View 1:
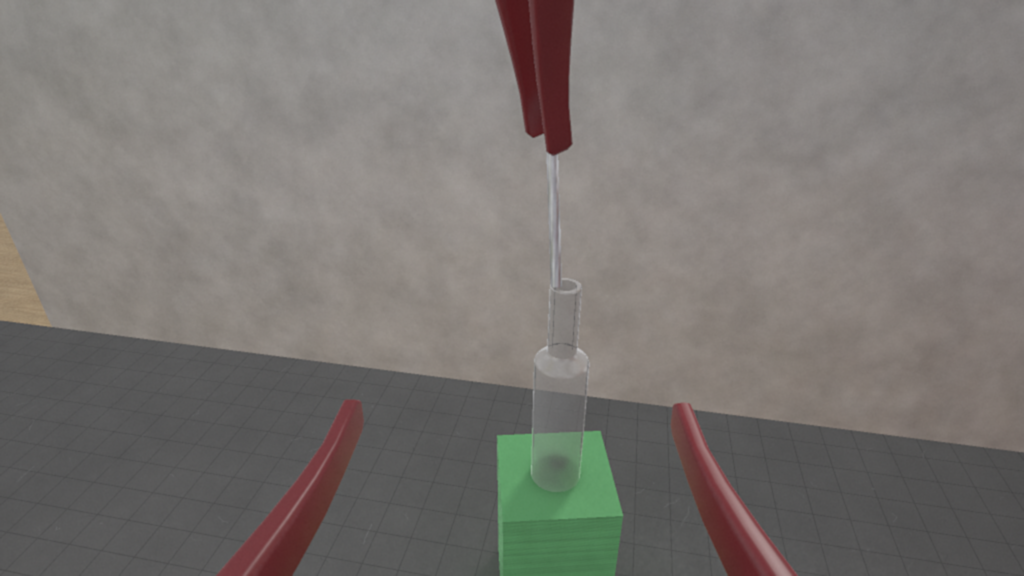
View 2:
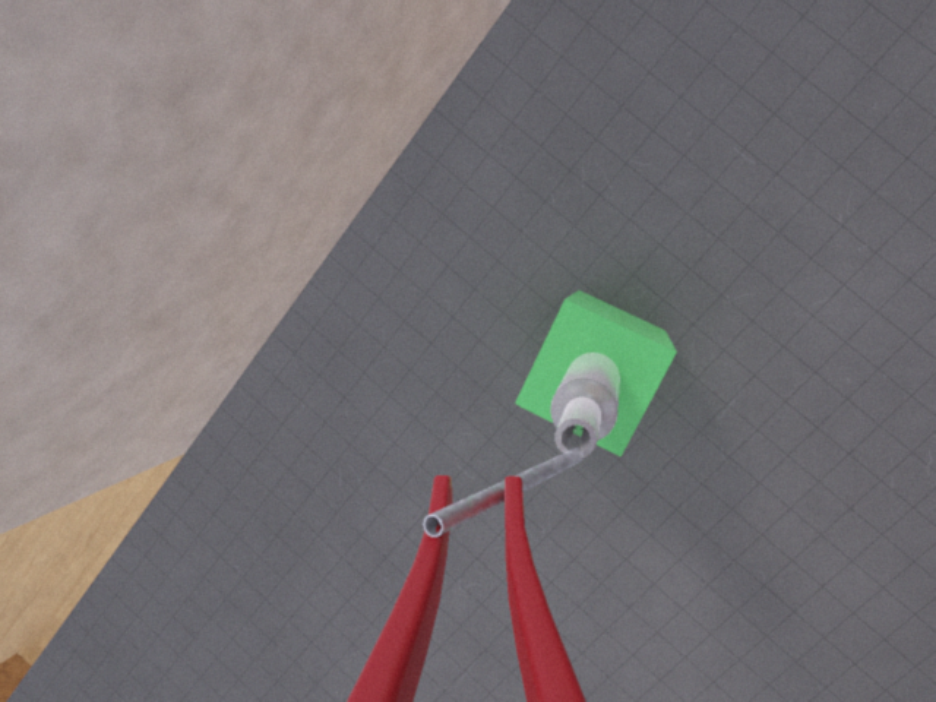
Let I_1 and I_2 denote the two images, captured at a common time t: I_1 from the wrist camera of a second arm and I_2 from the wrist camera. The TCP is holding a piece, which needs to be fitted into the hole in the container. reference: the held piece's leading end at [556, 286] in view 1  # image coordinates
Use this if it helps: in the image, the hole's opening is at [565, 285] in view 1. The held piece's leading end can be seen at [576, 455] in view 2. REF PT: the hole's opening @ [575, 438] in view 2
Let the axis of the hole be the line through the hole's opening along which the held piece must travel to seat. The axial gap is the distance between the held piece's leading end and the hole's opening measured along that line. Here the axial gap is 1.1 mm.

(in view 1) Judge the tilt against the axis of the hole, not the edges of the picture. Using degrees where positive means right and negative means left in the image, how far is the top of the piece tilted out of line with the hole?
-4°

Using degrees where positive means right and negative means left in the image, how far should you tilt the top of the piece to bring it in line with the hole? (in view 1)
4°

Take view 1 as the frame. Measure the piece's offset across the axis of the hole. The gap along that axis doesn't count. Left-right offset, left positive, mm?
3.7 mm

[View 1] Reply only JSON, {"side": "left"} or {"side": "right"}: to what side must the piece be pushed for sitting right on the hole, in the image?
{"side": "right"}

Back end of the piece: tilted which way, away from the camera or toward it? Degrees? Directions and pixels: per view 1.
Away from the camera, 16°

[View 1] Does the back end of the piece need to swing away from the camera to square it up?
No

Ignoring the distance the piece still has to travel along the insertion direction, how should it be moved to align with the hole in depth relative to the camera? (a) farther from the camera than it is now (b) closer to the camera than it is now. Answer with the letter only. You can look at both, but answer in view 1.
a

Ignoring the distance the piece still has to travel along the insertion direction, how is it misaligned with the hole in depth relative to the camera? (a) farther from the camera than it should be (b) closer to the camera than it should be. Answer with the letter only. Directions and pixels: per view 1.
b
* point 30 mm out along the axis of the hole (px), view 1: [569, 214]
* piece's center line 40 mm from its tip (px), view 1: [553, 181]
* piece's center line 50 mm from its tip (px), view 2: [501, 492]
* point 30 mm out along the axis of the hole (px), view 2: [566, 470]
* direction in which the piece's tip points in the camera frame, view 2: [0.48, -0.03, 0.88]
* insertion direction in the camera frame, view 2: [0.22, -0.14, 0.96]
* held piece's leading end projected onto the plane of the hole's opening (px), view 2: [577, 454]
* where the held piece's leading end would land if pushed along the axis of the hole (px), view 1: [556, 288]

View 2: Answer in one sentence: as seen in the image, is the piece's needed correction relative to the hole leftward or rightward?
Its needed correction is leftward.

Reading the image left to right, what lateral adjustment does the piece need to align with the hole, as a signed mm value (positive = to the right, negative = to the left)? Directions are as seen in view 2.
-1.5 mm
